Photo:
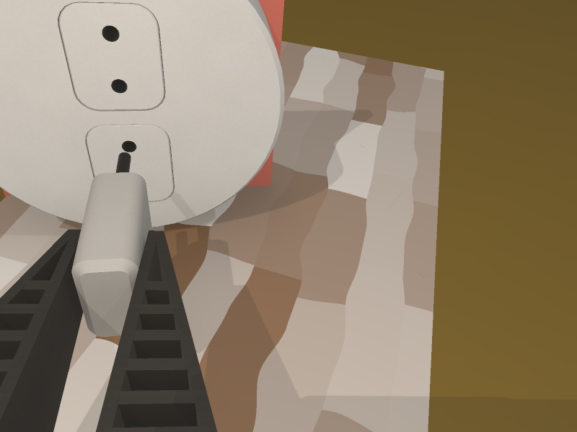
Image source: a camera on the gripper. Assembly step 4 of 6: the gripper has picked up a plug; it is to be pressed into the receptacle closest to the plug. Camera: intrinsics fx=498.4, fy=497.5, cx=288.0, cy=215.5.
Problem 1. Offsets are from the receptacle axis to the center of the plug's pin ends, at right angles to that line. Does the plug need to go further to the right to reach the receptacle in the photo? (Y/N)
Y
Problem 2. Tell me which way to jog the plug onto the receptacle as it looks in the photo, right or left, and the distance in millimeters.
Right, 1 millimeter
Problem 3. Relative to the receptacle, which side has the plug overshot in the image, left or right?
Left
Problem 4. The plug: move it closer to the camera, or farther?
Farther
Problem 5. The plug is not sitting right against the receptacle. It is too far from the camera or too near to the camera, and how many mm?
Too near to the camera, by 5 mm.
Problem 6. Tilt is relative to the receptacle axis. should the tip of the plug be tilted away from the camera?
no
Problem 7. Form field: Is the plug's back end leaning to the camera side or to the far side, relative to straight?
The back end leans 3.3° to the camera side.
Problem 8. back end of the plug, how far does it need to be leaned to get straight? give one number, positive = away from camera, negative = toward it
+3.3°
